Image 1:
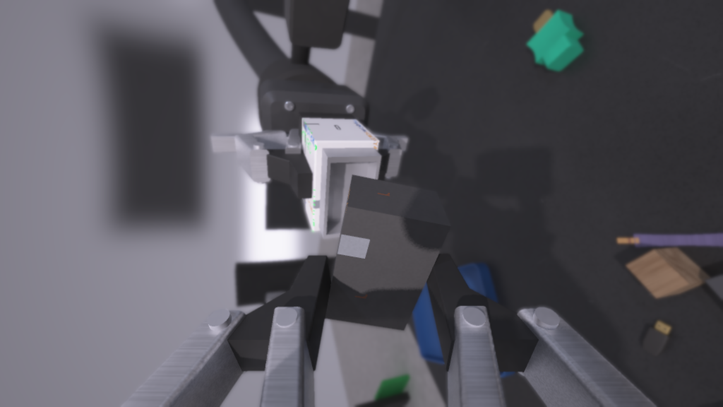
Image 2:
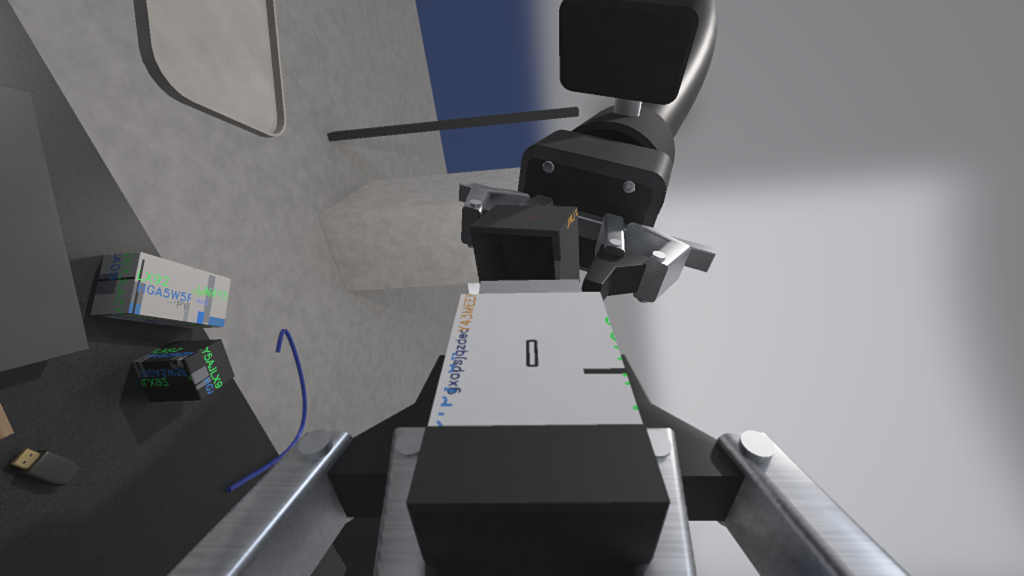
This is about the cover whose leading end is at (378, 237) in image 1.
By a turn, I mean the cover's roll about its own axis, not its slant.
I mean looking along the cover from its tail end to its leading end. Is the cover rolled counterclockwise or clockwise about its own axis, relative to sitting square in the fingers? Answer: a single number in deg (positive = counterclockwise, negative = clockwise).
-13.9

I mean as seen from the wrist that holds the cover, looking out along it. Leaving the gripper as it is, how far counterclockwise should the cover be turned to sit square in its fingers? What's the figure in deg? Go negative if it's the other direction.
+13.9
